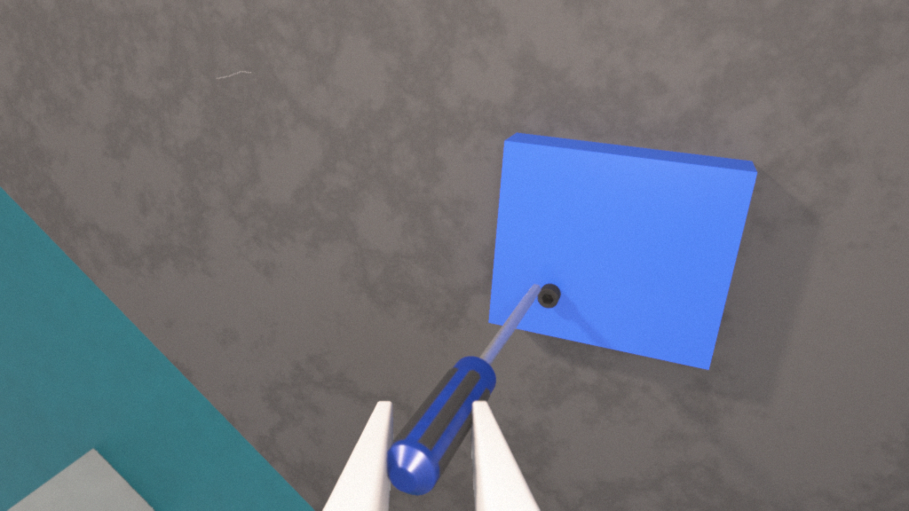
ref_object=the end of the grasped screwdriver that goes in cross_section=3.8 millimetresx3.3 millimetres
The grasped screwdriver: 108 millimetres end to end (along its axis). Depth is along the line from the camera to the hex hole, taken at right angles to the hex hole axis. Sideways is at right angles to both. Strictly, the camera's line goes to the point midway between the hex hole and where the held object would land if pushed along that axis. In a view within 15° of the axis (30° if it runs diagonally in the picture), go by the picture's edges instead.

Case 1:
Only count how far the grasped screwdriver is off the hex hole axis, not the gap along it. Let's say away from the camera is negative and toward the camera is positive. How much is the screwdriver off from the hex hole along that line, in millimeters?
+2.9 mm
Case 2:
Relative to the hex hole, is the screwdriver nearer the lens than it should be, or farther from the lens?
Nearer
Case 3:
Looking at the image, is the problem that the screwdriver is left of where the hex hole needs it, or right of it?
It's left of it.
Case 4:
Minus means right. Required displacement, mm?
-5.3 mm
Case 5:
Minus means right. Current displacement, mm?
5.3 mm
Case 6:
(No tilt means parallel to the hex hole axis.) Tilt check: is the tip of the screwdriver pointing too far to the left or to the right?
right
